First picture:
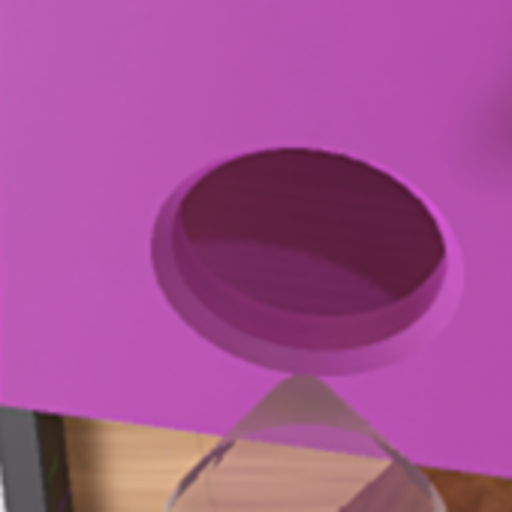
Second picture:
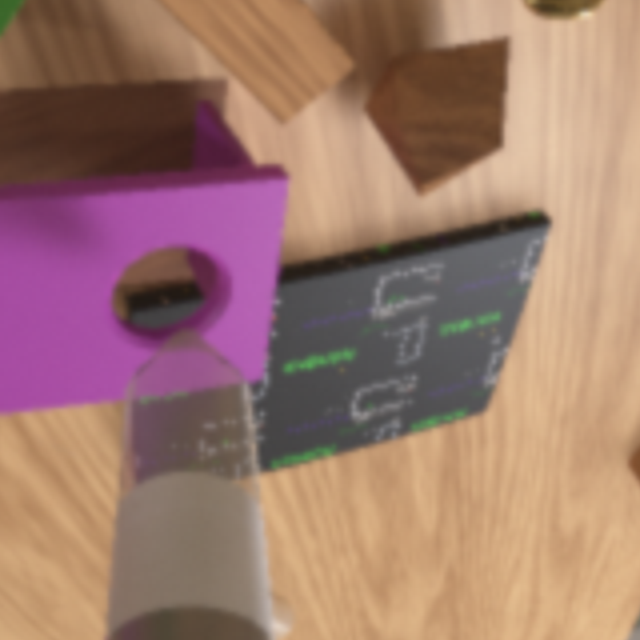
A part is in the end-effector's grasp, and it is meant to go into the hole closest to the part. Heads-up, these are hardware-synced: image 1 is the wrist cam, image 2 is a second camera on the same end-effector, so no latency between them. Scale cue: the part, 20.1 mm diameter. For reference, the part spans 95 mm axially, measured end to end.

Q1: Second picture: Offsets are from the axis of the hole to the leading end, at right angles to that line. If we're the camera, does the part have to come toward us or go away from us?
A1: away from us
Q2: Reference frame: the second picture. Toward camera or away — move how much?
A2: 1.6 mm away from the camera.
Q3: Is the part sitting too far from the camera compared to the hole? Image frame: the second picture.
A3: No
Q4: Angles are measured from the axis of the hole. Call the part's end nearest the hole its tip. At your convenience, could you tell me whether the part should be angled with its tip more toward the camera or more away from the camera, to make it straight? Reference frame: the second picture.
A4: Toward
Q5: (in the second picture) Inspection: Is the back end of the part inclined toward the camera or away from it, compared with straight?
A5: The back end is inclined 12° toward the camera.
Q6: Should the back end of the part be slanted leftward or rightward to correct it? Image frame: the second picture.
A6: It should be slanted rightward.
